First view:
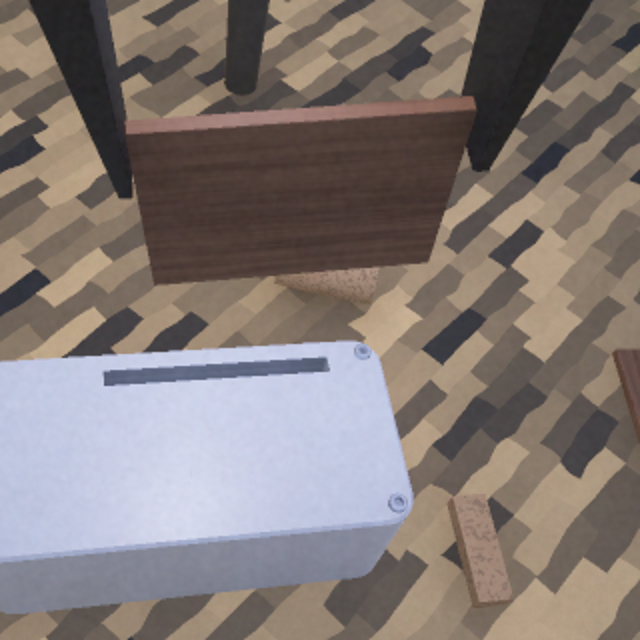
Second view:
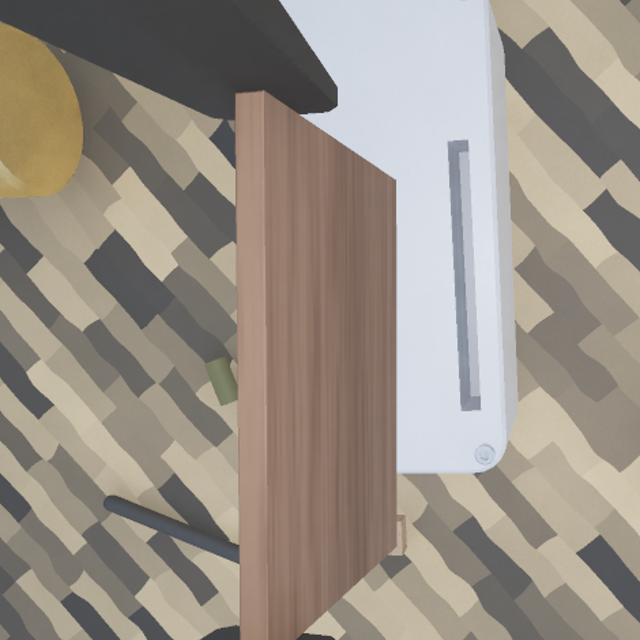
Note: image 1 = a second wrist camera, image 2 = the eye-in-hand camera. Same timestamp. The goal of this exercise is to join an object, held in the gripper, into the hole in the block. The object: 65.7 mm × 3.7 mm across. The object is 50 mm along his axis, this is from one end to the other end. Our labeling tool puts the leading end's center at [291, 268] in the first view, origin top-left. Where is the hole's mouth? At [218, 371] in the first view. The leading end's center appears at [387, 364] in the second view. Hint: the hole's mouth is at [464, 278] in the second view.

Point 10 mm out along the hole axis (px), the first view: [220, 352]
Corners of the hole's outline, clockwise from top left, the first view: [103, 370], [327, 356], [330, 371], [104, 386]
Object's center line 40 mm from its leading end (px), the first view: [299, 151]
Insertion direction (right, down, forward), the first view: [-0.11, 0.48, 0.87]
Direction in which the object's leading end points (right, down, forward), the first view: [-0.01, 0.41, 0.91]
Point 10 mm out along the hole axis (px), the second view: [458, 280]
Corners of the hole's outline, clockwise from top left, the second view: [447, 141], [468, 139], [481, 410], [460, 411]
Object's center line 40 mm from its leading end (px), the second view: [289, 376]
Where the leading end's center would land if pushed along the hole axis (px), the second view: [439, 333]
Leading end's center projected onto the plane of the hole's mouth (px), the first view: [266, 388]

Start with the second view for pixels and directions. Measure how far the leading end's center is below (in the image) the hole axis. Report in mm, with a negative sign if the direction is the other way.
13.8

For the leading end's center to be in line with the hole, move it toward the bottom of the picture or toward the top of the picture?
Up

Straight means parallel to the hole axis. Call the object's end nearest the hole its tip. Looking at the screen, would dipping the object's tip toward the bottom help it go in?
No

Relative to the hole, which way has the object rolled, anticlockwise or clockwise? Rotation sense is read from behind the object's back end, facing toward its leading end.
Clockwise

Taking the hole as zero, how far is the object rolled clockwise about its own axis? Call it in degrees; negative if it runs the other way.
2

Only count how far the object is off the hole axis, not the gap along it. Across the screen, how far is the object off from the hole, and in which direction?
6.2 mm to the left

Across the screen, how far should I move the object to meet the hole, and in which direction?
6.2 mm to the right

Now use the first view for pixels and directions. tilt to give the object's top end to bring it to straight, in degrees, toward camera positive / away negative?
-6°

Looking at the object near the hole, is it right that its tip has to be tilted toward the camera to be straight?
Yes
